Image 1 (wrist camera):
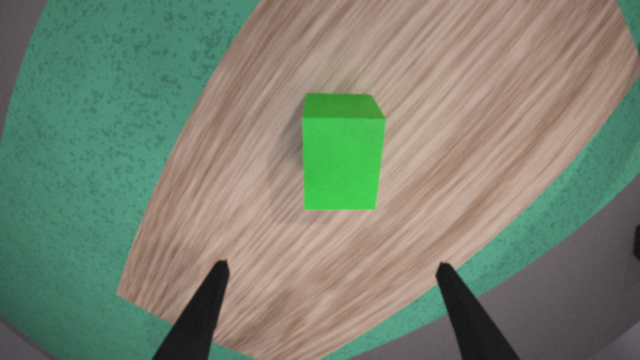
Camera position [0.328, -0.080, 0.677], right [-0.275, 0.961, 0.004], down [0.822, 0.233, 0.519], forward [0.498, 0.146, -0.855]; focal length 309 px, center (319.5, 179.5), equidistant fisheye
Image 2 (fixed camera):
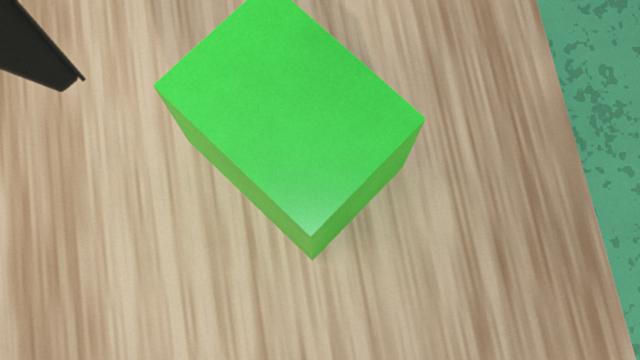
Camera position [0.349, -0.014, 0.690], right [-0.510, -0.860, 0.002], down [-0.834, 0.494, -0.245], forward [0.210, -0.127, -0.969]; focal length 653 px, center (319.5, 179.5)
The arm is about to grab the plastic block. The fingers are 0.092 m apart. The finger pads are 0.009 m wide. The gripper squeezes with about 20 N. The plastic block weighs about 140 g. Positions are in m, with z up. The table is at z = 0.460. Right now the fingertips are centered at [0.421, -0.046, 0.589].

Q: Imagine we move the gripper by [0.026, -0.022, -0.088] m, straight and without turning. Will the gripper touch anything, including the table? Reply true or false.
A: true

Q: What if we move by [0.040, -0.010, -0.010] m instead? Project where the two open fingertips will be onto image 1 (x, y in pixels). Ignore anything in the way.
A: [208, 295] and [378, 301]

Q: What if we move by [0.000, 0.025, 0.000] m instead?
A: [285, 278] and [478, 273]

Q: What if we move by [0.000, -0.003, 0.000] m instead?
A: [222, 265] and [432, 268]

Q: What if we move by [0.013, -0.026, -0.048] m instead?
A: [202, 208] and [362, 213]
